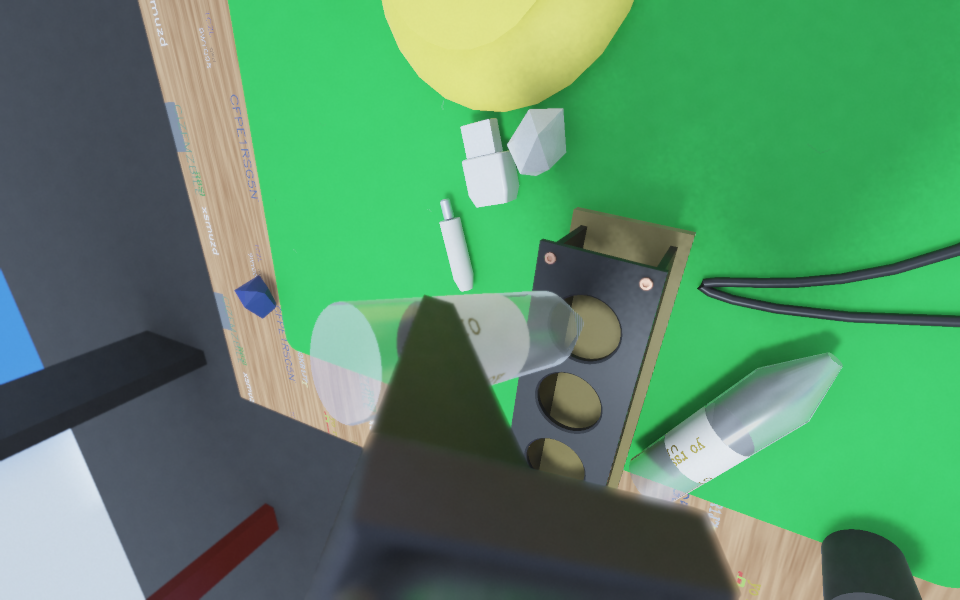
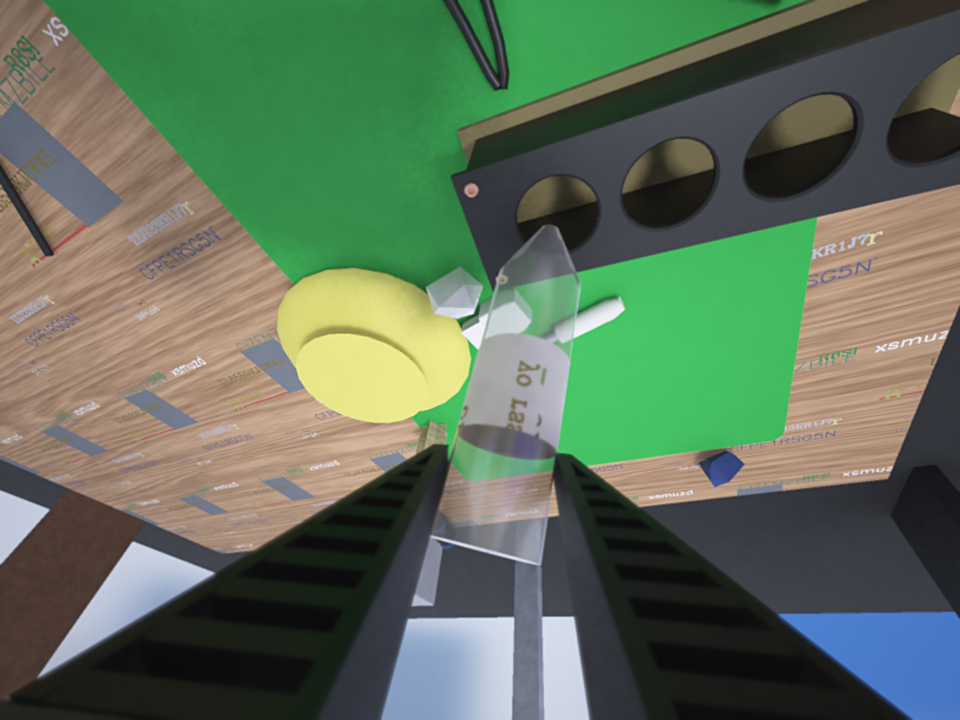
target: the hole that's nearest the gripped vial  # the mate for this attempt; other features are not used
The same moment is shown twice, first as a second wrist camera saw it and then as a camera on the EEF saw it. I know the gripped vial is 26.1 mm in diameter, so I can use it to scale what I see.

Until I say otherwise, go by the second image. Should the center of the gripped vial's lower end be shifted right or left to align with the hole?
Right
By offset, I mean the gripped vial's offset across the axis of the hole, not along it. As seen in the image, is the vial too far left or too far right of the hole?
Too far left
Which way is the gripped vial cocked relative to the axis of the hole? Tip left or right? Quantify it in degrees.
12° right
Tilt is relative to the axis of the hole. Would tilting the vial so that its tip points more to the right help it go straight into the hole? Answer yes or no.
no
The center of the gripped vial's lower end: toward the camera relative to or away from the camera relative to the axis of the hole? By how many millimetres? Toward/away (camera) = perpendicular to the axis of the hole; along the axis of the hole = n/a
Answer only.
2.9 mm away
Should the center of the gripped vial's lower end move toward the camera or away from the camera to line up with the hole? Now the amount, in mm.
2.9 mm toward
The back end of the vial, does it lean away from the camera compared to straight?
Yes
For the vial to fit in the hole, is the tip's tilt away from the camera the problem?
No
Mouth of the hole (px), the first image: (583, 329)
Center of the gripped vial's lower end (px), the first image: (576, 323)
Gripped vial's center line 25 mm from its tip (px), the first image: (540, 329)
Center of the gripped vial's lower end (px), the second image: (549, 231)
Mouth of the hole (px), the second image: (556, 218)
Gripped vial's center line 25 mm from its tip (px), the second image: (537, 288)
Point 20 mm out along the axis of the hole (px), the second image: (560, 247)
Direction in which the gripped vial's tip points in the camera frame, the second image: [0.23, -0.86, 0.45]
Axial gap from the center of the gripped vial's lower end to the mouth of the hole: 2.9 mm
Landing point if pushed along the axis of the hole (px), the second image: (549, 228)
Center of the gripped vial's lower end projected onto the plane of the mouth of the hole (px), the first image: (578, 320)
